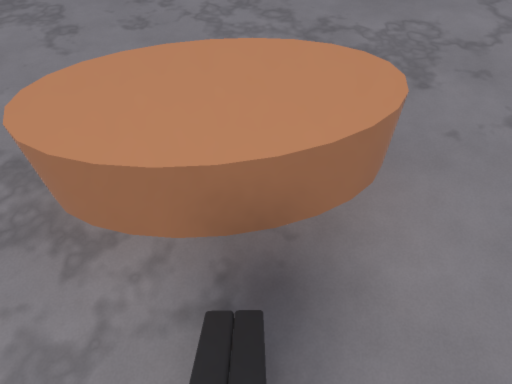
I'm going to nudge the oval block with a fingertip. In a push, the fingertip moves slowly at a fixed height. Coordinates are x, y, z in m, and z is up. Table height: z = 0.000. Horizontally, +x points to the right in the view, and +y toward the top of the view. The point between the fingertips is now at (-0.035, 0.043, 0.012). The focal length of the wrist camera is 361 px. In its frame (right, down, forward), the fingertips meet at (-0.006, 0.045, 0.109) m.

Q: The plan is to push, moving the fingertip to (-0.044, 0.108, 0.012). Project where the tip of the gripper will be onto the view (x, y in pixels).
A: (219, 179)

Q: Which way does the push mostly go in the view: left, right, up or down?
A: up

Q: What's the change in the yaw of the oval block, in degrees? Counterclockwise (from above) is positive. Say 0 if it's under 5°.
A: 0
